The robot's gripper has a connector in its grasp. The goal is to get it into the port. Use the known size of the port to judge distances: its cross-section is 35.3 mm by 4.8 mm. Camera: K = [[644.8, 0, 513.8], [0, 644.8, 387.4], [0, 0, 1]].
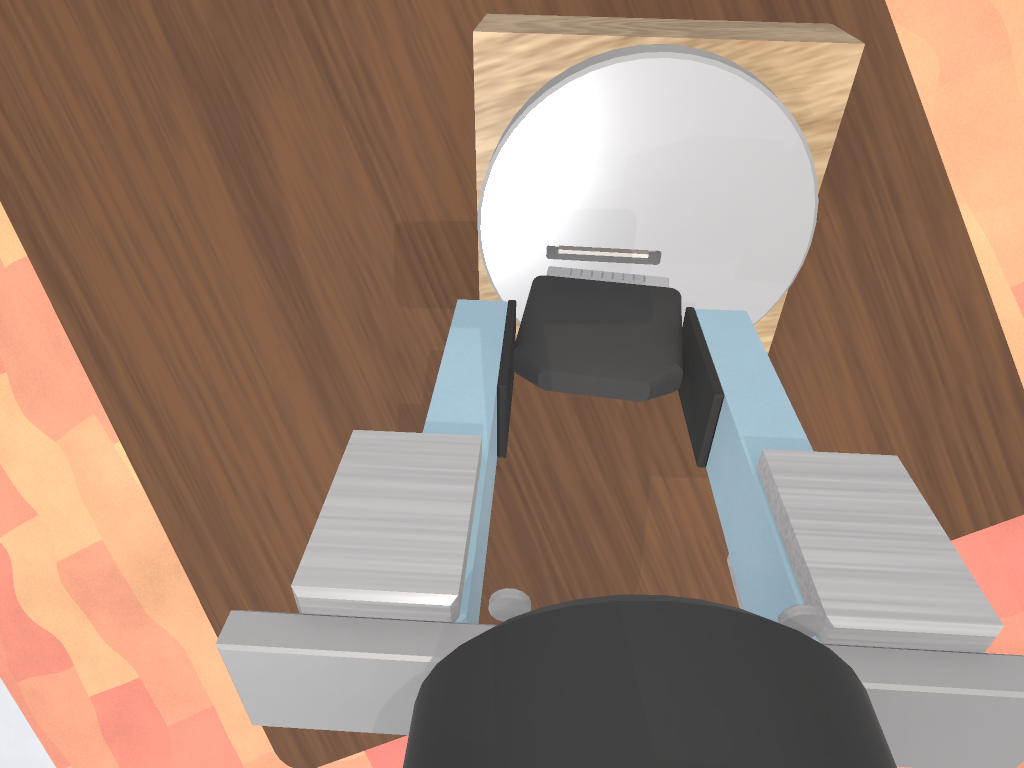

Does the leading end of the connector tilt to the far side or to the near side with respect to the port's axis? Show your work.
If it were straight, the connector would be seen about 28° from end-on
It's seen about 32° from end-on
Its tail end leans 32 - 28 = 4° to the far side, so its leading end points to the near side
So: Near side

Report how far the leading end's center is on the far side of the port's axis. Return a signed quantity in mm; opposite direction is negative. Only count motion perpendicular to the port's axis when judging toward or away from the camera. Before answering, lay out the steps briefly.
Leading end at [607, 277], port at [603, 254]
Gap along the axis ≈ 15.6 mm
Pushed straight in, it lands at [606, 253]
Its miss has a component of 1.5 px to the near side
Scale that way ≈ 2.95 px/mm
Offset = 1.5 / 2.95 = 0.5 mm
So: -0.5

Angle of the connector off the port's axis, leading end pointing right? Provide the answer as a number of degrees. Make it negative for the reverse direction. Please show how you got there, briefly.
Leading end at [607, 277]
30 mm back along its center line: [599, 340]
If it were straight, that would be at [609, 334]
The difference has a component of 10.6 px left
At about 3.95 px/mm, that's 10.6 / 3.95 = 2.7 mm
Its tail end leans asin(2.7 / 30) = 5° that way, so its leading end points right
So: 5

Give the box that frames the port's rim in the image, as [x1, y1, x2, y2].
[546, 244, 662, 265]

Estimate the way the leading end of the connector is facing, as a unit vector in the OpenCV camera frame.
[0.18, -0.67, 0.73]
